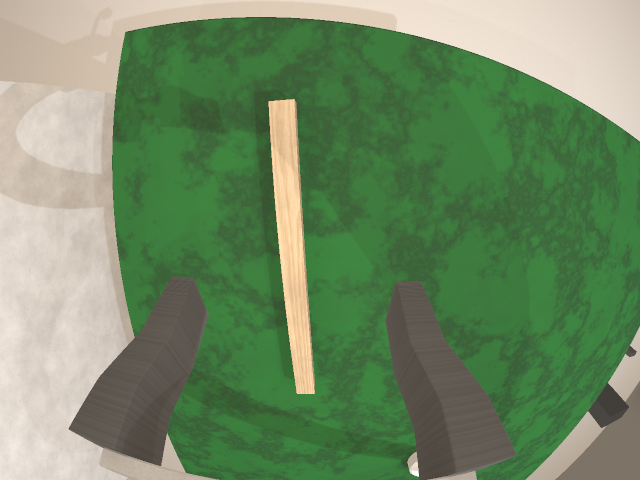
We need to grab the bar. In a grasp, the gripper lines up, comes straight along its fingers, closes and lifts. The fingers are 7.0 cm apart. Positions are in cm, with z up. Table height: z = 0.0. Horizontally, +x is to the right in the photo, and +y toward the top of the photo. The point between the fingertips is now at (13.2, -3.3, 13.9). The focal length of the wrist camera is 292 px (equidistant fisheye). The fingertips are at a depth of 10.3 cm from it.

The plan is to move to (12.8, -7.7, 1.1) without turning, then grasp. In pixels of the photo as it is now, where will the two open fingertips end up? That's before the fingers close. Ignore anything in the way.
(261, 267) and (346, 268)

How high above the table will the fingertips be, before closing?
1.1 cm

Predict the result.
It's held firmly, and lifts cleanly.

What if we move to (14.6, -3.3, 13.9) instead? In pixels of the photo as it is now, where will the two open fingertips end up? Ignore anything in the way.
(236, 299) and (425, 300)

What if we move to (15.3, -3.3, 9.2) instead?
(274, 253) and (409, 254)
